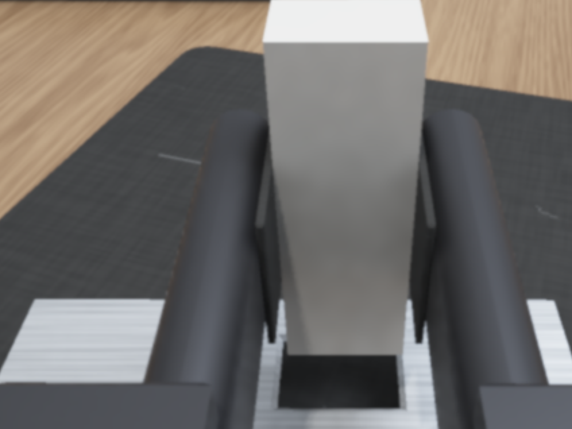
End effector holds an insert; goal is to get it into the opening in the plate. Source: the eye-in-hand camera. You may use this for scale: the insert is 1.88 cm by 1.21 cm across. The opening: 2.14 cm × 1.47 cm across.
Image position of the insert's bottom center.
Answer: (345, 326)
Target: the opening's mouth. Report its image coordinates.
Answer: (339, 370)
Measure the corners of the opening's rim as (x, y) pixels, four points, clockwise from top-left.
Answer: (282, 338), (396, 338), (400, 405), (276, 405)
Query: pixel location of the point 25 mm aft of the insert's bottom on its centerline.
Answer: (345, 213)
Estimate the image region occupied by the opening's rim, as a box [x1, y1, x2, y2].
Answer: [276, 338, 400, 405]
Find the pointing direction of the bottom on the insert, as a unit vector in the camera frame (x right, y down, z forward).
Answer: [0.01, 0.79, 0.62]
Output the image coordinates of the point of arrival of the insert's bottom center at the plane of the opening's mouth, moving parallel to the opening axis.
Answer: (345, 370)
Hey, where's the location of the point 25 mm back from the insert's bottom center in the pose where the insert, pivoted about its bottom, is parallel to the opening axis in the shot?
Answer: (345, 213)
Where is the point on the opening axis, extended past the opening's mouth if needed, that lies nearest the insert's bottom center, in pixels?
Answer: (338, 326)
